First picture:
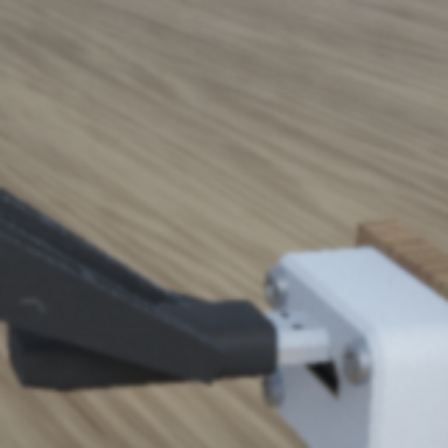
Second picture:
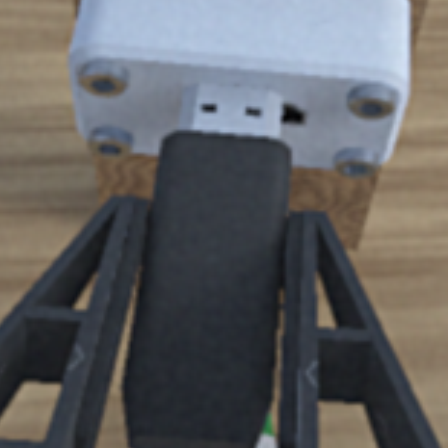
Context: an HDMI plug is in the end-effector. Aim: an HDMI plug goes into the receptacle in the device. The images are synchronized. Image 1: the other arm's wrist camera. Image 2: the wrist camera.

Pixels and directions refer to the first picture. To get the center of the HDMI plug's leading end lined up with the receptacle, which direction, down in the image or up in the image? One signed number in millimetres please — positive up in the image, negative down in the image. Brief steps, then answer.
Tip at [315, 332], receptacle at [322, 366]
Gap along the axis ≈ 0.2 mm
Pushed straight in, it lands at [317, 332]
Its miss has a component of 34.4 px up in the image
Scale that way ≈ 6.35 px/mm
Offset = 34.4 / 6.35 = 5.4 mm
=> -5.4

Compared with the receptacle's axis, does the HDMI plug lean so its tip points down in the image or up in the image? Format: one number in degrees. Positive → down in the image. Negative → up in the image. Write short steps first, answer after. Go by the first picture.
Tip at [315, 332]
30 mm back along its center line: [132, 345]
If it were straight, that would be at [132, 349]
The difference has a component of 3.6 px up in the image
At about 6.52 px/mm, that's 3.6 / 6.52 = 0.6 mm
Its back end leans asin(0.6 / 30) = 1° that way, so its tip points down in the image
=> 1

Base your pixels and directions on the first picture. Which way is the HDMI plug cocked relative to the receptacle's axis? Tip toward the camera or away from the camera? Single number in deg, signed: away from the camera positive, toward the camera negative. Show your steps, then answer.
If it were straight, the HDMI plug would be seen about 71° from end-on
It's seen about 70° from end-on
Its back end leans 71 - 70 = 1° toward the camera, so its tip points away from the camera
=> 1

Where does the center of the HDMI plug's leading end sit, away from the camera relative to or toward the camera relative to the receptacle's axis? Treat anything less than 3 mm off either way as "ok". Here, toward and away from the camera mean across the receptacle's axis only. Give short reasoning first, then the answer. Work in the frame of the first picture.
The first picture: tip at [315, 332], receptacle at [322, 366]
The second picture: tip at [233, 93], receptacle at [254, 110]
Let g be the gap along the axis, d the offset away from the first picture's camera, and s the offset downward in the first picture
s ≈ -5.4 mm
In the first picture it looks 0.6 mm out along the axis: 0.94 g + 0.33 d = 0.6
In the second picture it looks -3.2 mm across the axis (right is positive): -0.93 d + 0.36 s = -3.2
Solving: g = 0.2 mm, d = 1.4 mm
=> ok
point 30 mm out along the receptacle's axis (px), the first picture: [138, 384]
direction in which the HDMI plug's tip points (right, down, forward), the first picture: [0.97, -0.10, 0.22]
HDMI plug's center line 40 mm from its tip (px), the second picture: [200, 375]
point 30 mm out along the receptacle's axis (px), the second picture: [233, 311]
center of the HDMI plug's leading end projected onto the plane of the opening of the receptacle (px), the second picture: [233, 92]
